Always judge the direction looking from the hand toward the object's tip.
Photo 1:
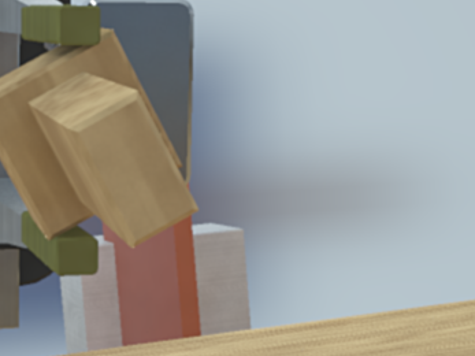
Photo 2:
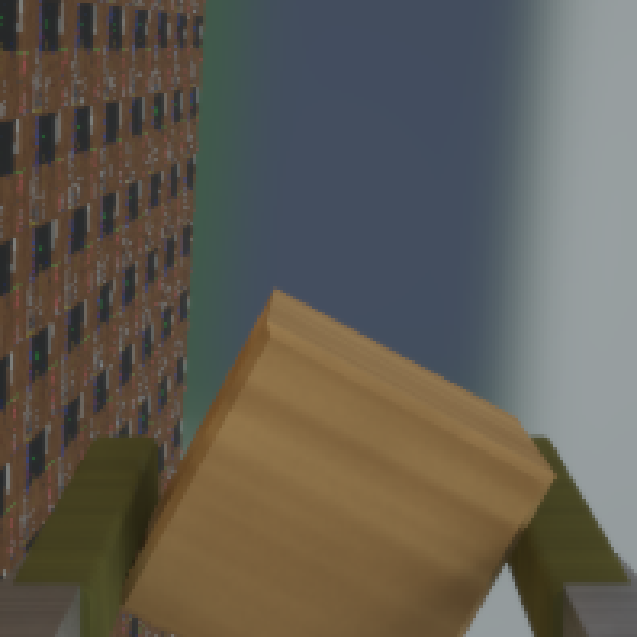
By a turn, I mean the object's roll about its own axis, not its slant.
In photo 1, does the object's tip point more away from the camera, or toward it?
Toward

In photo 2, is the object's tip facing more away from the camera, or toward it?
Away

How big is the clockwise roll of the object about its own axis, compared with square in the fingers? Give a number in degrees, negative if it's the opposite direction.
+28.5
